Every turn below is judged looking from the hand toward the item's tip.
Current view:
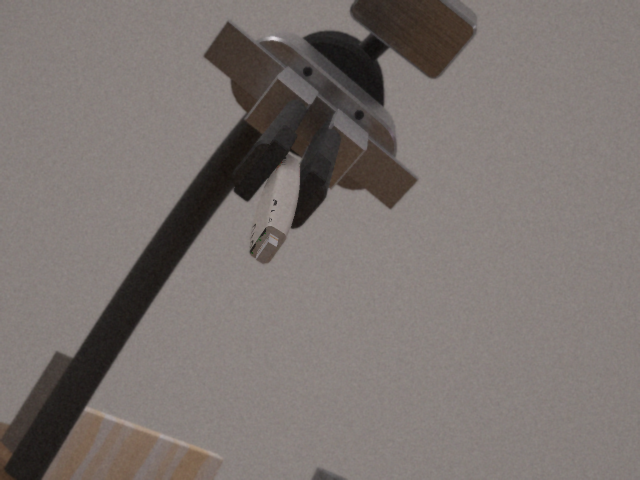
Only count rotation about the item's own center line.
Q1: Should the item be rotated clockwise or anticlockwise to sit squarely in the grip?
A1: anticlockwise
